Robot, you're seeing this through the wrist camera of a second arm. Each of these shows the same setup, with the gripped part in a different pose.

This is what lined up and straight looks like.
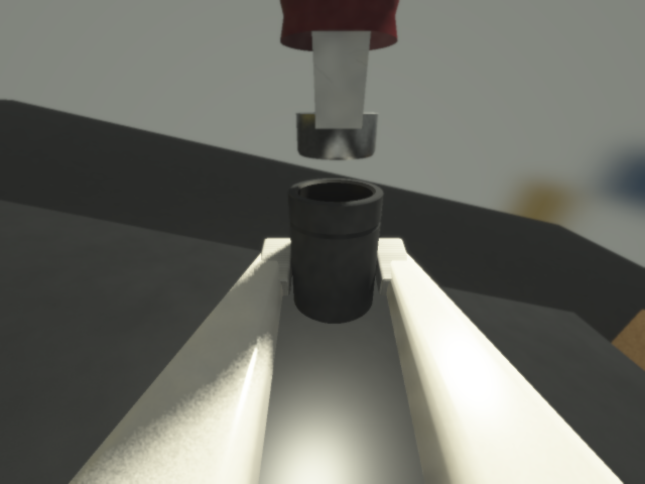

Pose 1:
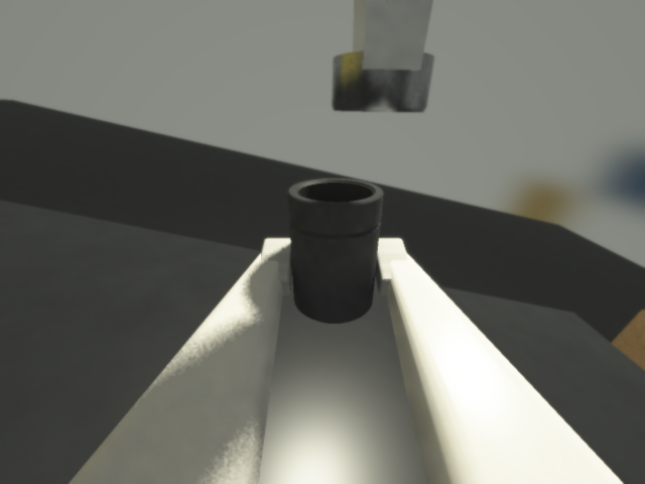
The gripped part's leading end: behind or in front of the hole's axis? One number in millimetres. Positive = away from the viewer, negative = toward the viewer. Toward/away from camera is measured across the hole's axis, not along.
-7.8
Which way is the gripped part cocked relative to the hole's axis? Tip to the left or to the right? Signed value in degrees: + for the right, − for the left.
-0.8
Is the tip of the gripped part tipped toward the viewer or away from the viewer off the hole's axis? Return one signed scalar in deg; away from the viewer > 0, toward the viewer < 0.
-0.9

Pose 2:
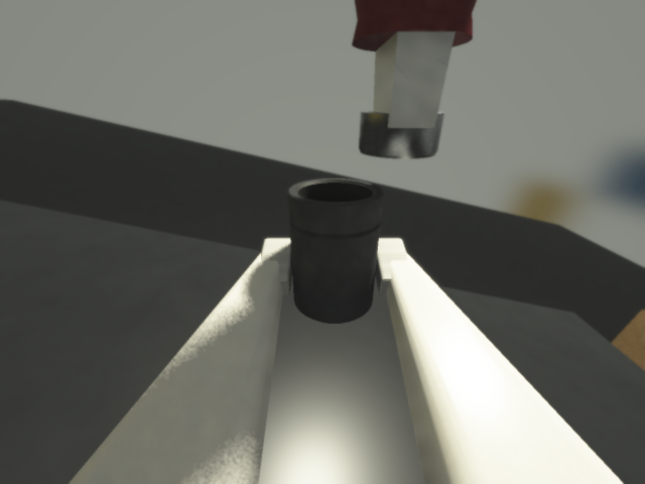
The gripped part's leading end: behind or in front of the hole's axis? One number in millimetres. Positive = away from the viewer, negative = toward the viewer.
3.5
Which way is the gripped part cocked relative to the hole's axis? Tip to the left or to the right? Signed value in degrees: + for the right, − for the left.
0.0
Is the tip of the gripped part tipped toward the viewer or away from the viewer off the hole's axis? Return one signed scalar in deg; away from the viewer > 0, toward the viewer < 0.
0.0

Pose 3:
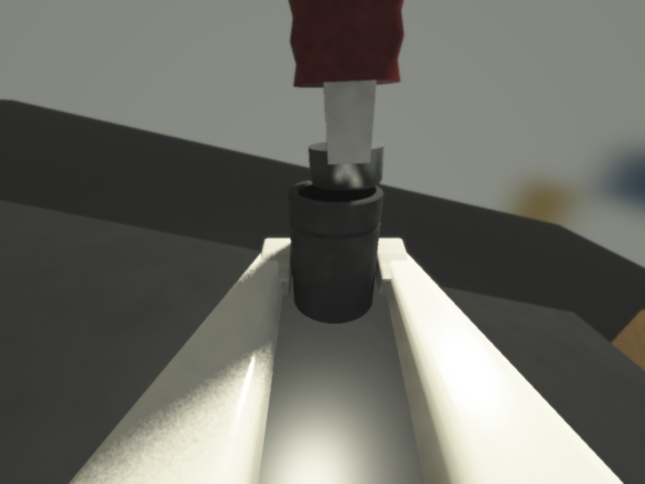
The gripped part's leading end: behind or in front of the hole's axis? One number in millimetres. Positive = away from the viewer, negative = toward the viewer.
3.0
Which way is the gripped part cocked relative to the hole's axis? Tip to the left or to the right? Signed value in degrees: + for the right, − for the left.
2.1
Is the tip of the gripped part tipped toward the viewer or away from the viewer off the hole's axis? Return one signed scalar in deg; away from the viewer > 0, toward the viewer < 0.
0.4

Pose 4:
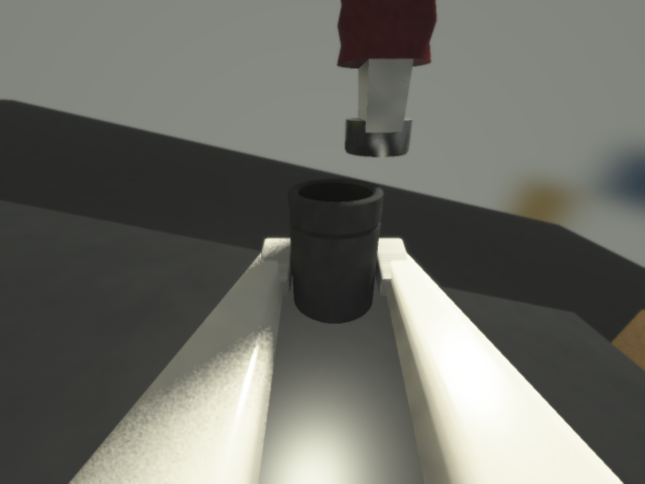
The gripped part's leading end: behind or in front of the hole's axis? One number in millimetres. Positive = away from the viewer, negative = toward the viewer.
20.0
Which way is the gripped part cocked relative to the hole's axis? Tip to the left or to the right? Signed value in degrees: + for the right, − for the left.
0.4
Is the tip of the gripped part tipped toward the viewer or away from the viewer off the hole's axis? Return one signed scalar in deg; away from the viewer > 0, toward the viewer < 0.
0.5

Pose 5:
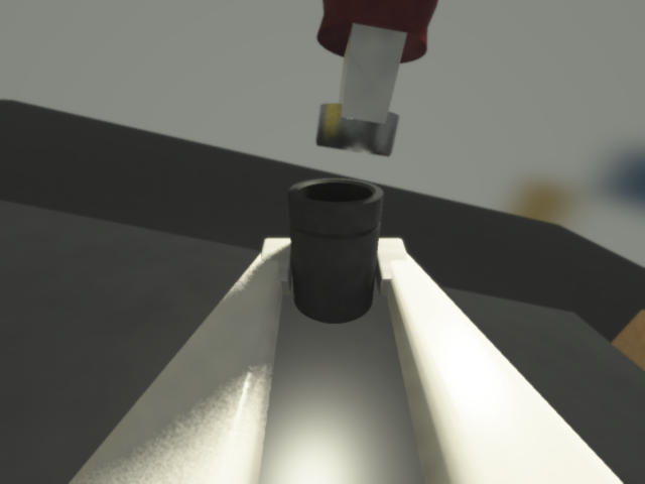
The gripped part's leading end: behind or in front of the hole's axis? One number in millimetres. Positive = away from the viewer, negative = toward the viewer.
1.7
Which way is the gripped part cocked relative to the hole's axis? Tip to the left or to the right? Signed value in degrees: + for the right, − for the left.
-7.6
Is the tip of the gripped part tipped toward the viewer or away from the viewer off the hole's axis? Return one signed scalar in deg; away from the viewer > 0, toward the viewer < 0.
-7.9

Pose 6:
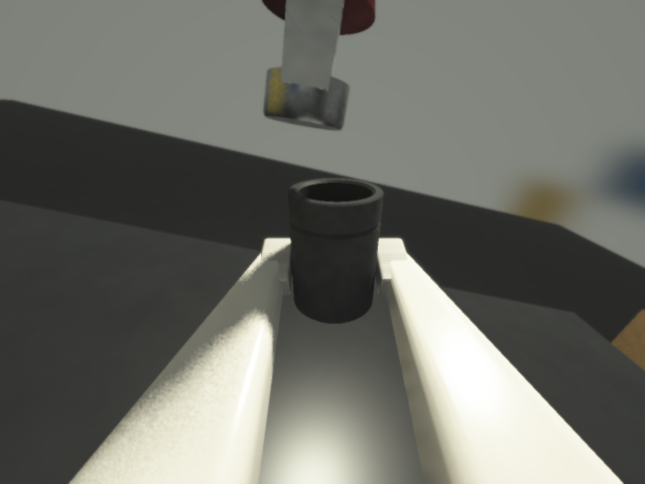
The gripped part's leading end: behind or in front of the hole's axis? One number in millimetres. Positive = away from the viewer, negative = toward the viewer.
0.6
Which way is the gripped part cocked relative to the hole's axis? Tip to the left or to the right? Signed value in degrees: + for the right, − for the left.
-9.4
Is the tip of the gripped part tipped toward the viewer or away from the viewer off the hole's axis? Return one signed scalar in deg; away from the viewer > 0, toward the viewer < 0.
-7.6

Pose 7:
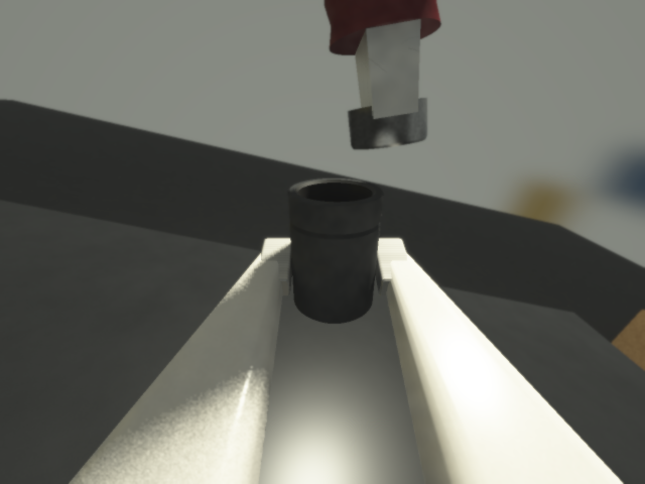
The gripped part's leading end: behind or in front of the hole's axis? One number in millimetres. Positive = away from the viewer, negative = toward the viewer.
6.4
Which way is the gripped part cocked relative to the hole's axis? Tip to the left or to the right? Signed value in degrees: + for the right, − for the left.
8.8
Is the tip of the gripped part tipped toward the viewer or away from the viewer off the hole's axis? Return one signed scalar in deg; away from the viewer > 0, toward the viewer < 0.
-2.7
